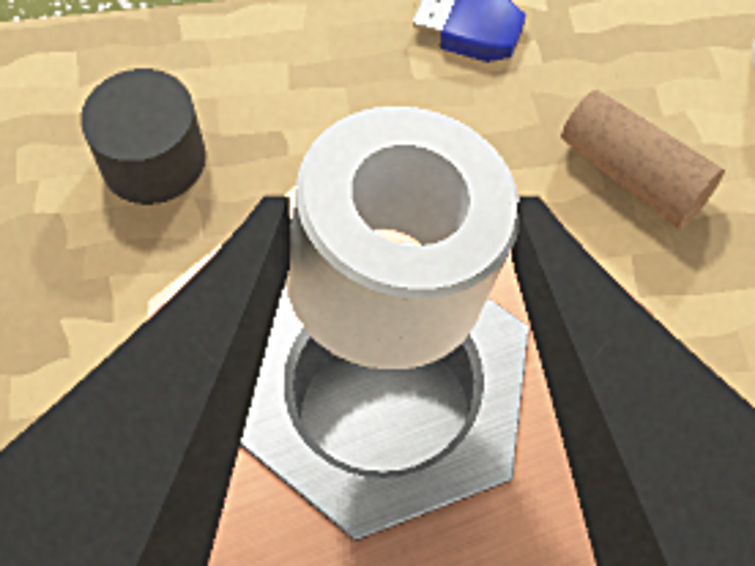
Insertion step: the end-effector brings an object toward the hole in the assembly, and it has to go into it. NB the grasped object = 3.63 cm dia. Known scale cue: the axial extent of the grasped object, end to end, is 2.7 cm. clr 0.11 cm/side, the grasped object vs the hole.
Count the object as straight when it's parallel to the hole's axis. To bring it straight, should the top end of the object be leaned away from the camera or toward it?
Lean it 2 degrees toward the camera.

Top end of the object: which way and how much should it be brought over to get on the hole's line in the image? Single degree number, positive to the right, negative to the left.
-9°

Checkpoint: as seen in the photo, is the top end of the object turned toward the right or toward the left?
right

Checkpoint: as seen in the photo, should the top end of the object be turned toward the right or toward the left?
left

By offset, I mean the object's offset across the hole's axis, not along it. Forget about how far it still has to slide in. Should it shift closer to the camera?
Yes

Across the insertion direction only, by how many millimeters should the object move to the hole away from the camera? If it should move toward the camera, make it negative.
-2.1 mm

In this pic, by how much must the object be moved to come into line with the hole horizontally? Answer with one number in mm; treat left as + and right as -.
+1.1 mm
